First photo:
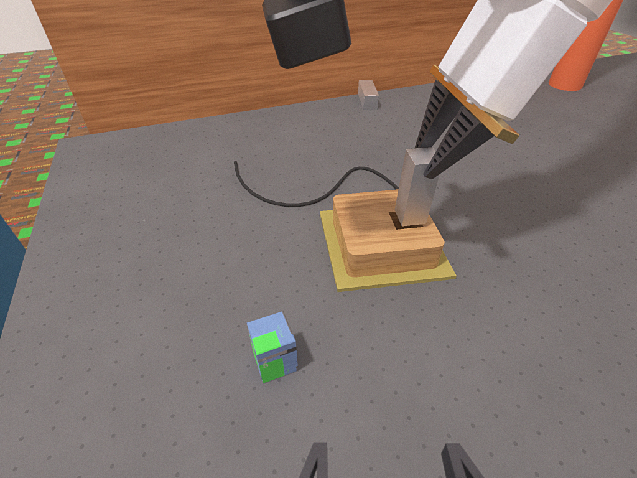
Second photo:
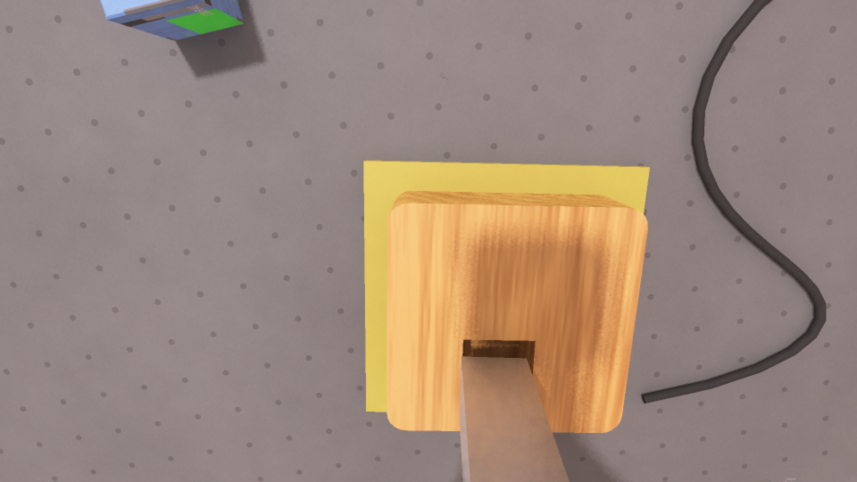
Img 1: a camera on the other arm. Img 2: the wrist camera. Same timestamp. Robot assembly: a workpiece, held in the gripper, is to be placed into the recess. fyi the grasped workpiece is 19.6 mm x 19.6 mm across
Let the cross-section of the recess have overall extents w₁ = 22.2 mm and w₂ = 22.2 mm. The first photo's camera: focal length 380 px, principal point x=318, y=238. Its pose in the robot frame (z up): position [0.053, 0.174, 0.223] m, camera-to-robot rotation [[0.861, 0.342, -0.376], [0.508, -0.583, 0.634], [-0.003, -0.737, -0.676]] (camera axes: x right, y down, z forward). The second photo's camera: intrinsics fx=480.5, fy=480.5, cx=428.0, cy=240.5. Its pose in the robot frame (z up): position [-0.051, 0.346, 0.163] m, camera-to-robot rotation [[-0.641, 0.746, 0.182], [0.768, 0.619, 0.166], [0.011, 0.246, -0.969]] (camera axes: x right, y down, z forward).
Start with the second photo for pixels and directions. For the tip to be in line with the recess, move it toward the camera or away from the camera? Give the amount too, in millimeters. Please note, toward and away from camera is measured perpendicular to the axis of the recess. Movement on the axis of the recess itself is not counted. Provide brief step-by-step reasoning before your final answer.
The second photo: tip at x=492, y=386, recess at x=497, y=372
The first photo: tip at x=409, y=216, recess at x=405, y=219
Let g be the gap along the axis, d the offset away from the second photo's camera, and s the offset to the right in the second photo
s ≈ -2.6 mm
In the second photo it looks 3.4 mm out along the axis: 0.51 g + 0.86 d + 0.01 s = 3.4
In the first photo it looks 2.5 mm out along the axis: 0.78 g + 0.41 d + 0.47 s = 2.5
Solving: g = 3.9 mm, d = 1.7 mm
=> Toward, 1.7 mm
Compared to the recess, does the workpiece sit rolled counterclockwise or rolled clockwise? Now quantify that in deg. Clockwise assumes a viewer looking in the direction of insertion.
Counterclockwise, 1 degree
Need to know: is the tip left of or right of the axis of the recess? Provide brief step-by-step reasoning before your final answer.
Tip at x=492, y=386, recess at x=497, y=372
Gap along the axis ≈ 3.9 mm
Pushed straight in, it lands at x=490, y=379
Its miss has a component of 8.3 px left
Scale that way ≈ 3.2 px/mm
Offset = 8.3 / 3.2 = 2.6 mm
=> Left
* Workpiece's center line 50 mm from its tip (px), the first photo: x=422, y=163
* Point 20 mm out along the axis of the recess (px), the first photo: x=409, y=199
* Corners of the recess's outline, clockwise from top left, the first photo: x=388, y=212, x=414, y=209, x=423, y=227, x=396, y=229
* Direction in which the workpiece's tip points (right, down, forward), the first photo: [0.00, 0.71, 0.71]
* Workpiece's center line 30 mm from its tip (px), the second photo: x=504, y=452
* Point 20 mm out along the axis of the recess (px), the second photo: x=508, y=410
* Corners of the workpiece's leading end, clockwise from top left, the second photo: x=461, y=356, x=526, y=358, x=522, y=415, x=459, y=413
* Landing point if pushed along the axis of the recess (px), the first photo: x=409, y=220
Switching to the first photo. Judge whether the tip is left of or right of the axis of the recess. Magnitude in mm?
Right, 3.0 mm
